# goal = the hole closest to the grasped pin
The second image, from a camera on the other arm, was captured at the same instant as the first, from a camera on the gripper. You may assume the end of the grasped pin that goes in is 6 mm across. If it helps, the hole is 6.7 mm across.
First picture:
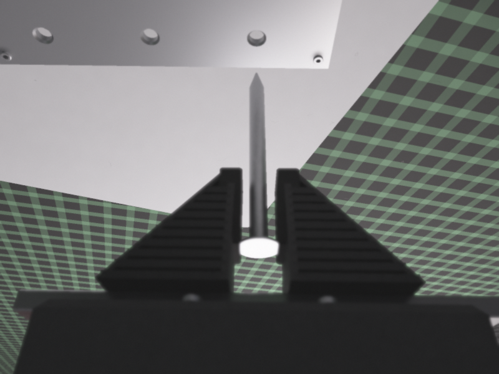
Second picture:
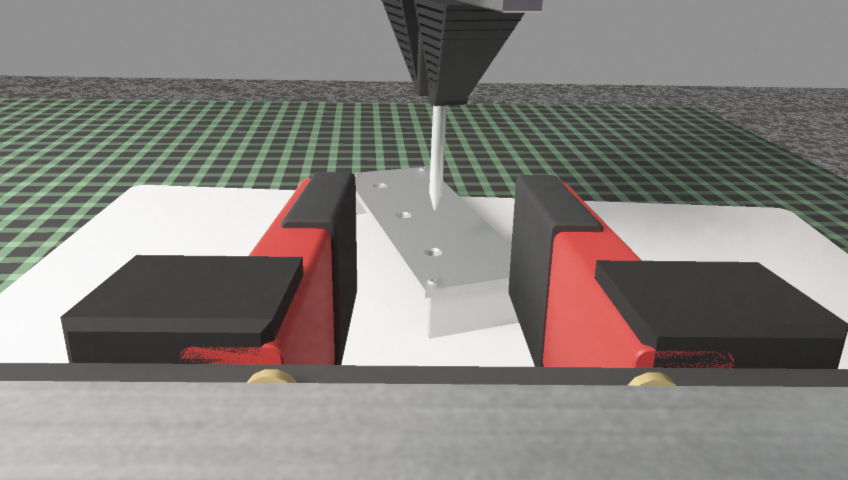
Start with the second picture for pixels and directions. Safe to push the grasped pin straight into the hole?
Yes. It's lined up and straight, so slide it straight in.

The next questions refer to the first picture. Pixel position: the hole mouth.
(256, 38)

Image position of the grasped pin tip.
(256, 73)

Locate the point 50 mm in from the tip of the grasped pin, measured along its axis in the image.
(257, 172)

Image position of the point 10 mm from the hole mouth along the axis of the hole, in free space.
(256, 53)

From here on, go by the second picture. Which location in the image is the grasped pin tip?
(434, 209)

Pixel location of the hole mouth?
(433, 252)

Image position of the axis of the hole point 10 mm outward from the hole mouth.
(433, 233)

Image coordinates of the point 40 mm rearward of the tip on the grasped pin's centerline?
(438, 127)

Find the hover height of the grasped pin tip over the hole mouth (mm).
22.3 mm

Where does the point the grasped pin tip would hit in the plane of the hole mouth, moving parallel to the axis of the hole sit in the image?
(433, 252)

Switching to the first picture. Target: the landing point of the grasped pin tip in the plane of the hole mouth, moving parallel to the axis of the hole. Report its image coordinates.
(256, 38)

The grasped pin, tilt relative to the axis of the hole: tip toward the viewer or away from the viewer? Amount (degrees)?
0.0°
